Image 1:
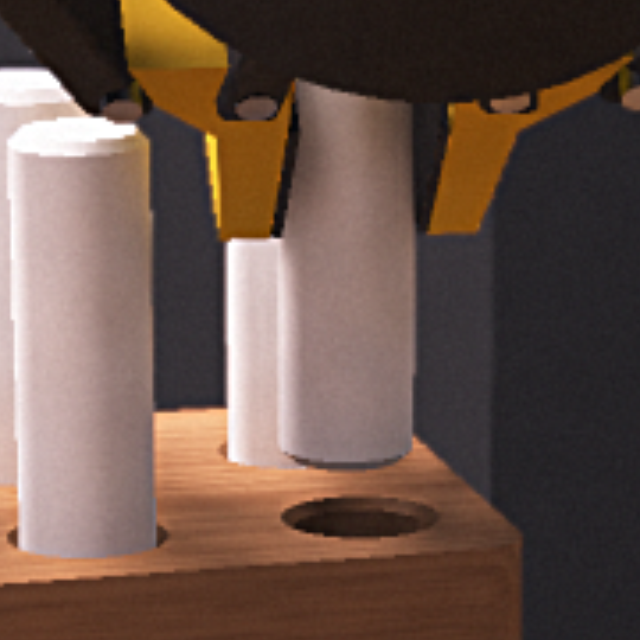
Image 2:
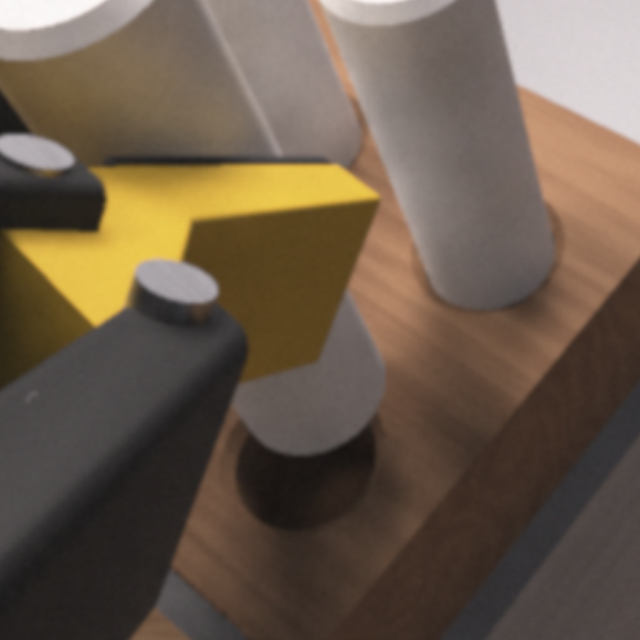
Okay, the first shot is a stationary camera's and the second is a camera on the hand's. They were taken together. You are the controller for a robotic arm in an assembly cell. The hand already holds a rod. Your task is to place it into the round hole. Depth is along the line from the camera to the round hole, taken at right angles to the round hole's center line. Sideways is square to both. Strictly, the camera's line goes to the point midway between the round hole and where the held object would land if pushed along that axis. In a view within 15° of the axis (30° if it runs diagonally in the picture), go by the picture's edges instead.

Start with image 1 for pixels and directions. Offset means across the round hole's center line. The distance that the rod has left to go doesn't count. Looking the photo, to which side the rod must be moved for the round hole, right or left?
Right
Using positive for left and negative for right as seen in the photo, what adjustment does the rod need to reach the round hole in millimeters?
-1.6 mm
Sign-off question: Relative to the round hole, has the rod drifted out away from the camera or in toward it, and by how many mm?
Out away from the camera, 5.1 mm
